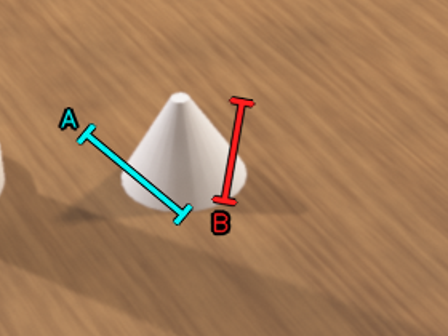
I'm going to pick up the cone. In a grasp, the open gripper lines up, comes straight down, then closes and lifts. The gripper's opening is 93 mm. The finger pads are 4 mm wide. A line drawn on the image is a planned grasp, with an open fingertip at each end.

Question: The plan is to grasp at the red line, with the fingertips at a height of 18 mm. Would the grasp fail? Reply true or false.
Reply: true
